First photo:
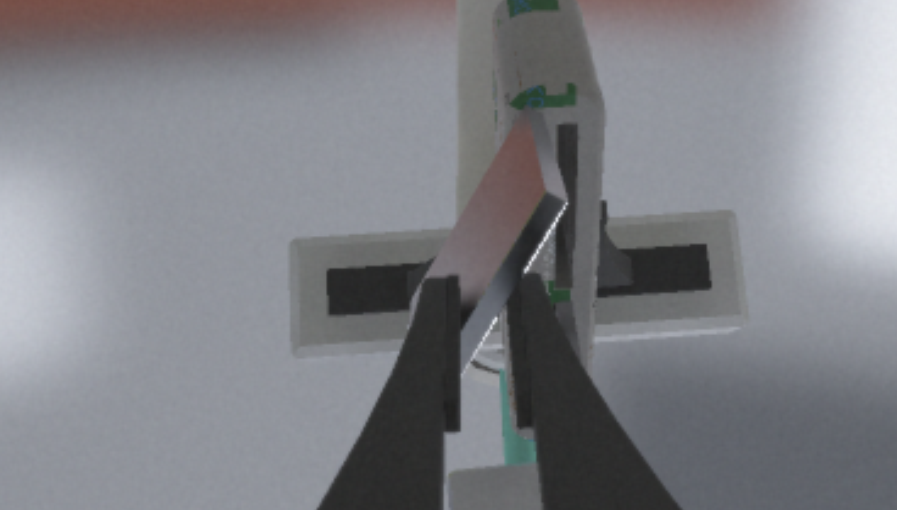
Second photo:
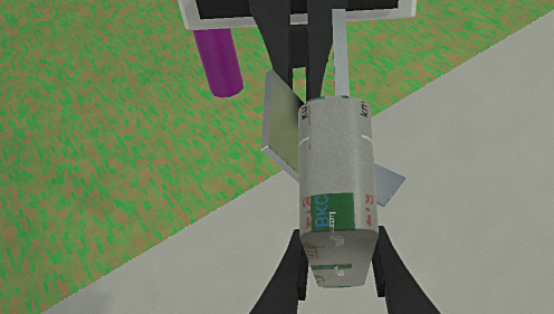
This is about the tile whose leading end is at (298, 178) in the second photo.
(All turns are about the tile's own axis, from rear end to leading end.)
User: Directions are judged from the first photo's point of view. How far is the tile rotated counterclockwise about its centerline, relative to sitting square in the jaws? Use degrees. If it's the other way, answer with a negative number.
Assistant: -32
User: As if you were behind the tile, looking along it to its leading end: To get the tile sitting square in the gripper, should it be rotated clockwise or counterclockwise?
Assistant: counterclockwise
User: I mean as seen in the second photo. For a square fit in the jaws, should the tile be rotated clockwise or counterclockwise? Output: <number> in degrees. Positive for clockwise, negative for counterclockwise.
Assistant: +32
